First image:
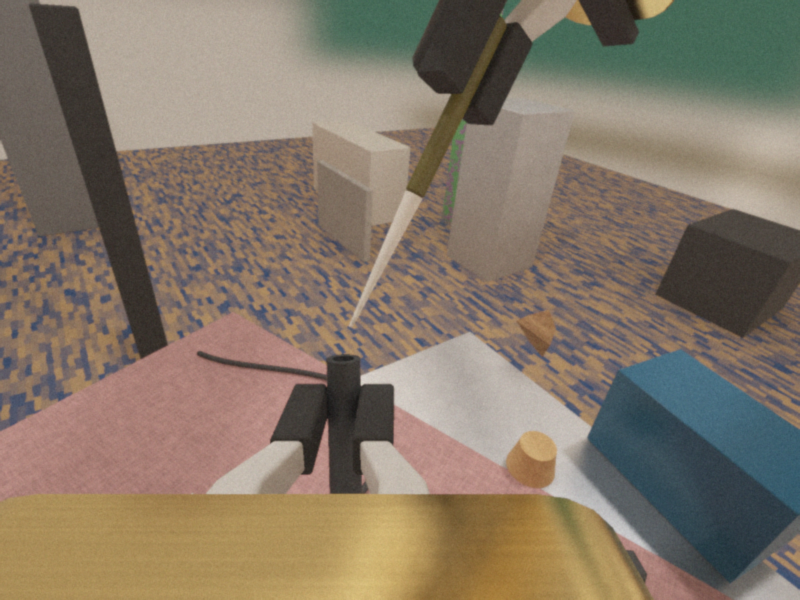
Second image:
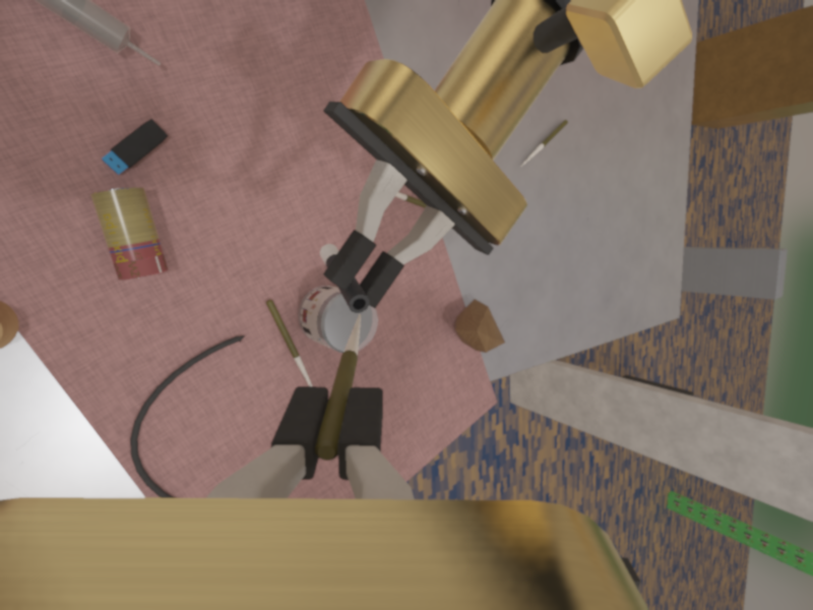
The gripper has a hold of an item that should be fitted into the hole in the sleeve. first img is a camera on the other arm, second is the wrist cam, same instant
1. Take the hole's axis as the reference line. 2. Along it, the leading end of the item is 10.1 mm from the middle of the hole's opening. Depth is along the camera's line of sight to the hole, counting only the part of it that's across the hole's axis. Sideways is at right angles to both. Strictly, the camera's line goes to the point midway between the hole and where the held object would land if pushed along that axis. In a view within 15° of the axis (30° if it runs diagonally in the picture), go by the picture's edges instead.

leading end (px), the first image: (350, 326)
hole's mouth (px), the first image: (343, 358)
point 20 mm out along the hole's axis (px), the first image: (342, 297)
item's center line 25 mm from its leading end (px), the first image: (383, 257)
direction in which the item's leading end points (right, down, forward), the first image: [-0.44, 0.90, 0.06]
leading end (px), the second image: (359, 315)
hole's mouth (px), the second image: (359, 304)
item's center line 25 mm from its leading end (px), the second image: (355, 334)
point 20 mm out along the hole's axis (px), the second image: (371, 325)
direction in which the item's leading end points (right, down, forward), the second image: [-0.01, -0.32, 0.95]
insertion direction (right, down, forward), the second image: [-0.38, -0.52, 0.77]
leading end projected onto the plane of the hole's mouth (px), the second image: (353, 304)
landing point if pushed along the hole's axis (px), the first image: (350, 357)

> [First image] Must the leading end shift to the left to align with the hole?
yes

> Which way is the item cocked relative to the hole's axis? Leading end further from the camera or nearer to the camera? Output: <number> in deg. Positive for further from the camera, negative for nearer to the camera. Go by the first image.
-1

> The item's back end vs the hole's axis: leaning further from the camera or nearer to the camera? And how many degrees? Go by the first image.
further, 1°

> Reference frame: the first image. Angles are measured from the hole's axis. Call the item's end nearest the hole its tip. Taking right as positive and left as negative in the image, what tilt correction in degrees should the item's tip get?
26°

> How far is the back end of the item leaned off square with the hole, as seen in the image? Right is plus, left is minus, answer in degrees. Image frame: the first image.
26°

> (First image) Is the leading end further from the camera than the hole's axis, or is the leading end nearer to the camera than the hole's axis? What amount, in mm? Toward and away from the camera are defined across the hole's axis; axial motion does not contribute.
further, 2 mm

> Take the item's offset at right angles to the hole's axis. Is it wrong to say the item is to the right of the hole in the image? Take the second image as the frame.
Yes

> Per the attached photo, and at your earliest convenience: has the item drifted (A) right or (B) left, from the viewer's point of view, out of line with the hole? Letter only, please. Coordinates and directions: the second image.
B
